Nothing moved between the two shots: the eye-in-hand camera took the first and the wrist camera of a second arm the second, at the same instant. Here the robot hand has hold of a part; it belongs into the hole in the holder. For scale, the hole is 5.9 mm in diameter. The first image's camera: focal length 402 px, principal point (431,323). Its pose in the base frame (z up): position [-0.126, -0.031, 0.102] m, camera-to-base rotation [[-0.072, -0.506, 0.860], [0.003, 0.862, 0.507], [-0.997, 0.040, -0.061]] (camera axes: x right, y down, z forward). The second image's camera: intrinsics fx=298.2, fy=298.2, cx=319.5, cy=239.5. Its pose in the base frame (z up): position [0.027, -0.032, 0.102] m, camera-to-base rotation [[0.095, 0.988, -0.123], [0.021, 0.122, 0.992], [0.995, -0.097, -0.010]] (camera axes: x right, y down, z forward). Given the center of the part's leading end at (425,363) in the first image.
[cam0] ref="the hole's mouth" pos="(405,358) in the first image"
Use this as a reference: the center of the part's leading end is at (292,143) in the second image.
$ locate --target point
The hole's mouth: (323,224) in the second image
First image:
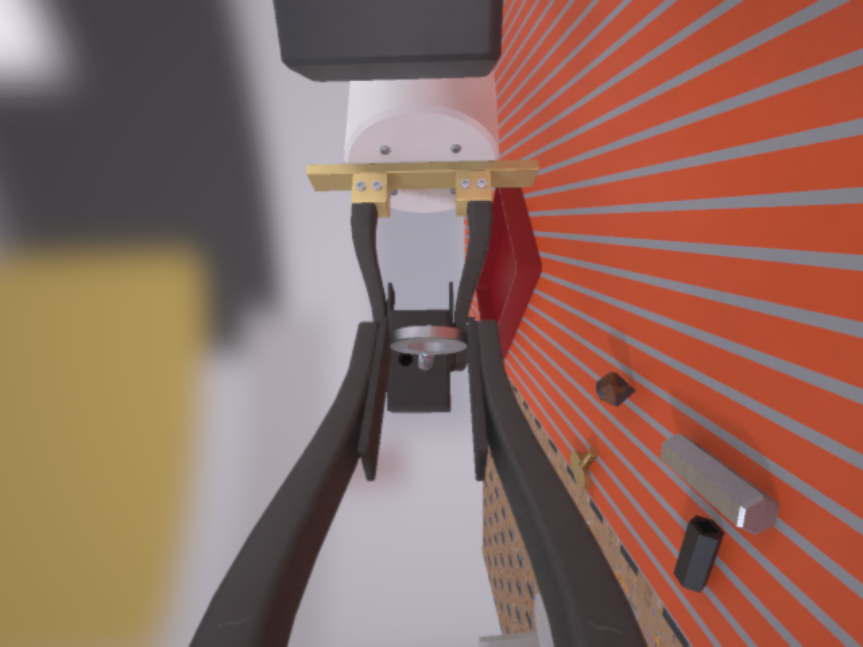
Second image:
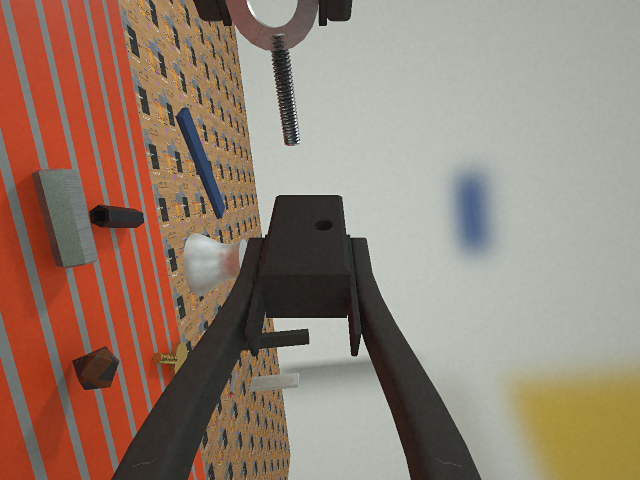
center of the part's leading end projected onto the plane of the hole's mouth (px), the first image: (428,373)
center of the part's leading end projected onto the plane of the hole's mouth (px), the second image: (296,214)

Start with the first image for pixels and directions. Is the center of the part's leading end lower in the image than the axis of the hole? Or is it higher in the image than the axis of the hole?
lower

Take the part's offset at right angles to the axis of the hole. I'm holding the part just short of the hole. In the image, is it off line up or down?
down

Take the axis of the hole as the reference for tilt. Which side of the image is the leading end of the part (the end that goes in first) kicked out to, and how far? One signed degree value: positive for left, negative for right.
4°

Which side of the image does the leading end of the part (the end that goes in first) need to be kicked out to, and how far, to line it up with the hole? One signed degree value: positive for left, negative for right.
-4°
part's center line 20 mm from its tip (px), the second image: (282,66)
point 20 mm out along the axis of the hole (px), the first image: (400,349)
